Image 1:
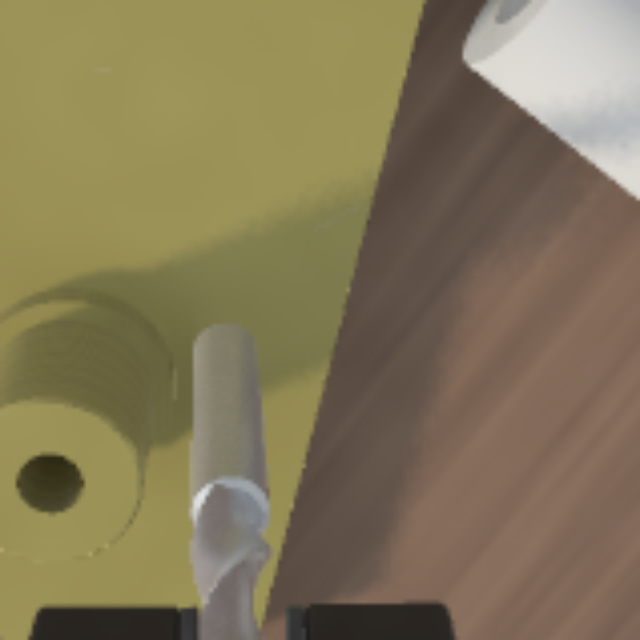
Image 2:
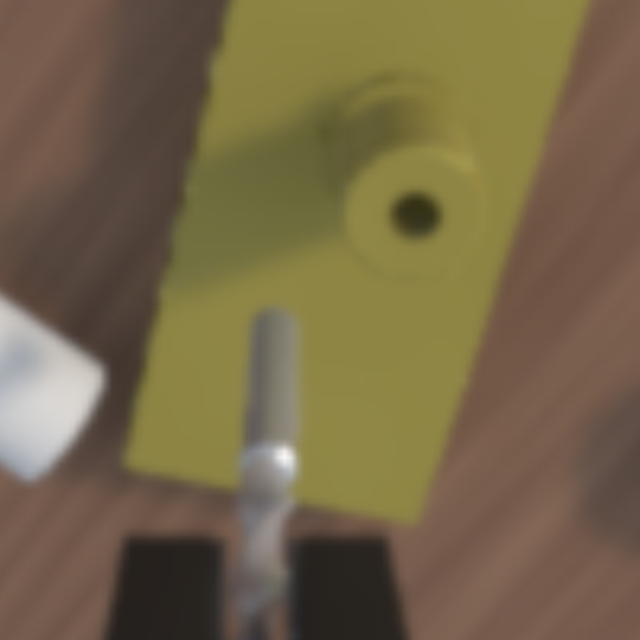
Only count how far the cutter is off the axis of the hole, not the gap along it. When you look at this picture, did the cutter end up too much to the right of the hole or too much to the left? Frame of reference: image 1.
right
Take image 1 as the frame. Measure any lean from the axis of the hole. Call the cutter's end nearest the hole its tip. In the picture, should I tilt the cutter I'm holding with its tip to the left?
No
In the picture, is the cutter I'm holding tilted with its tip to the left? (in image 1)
Yes
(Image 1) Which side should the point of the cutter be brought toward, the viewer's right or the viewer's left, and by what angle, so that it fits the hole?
The viewer's right, 2°
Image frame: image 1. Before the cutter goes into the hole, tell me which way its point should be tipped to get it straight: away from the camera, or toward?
Toward
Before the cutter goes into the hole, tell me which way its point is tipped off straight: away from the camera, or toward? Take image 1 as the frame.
Away
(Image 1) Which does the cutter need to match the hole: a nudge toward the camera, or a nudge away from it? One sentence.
It needs a nudge away from the camera.
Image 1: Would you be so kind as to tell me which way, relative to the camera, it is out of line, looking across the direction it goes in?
Toward the camera
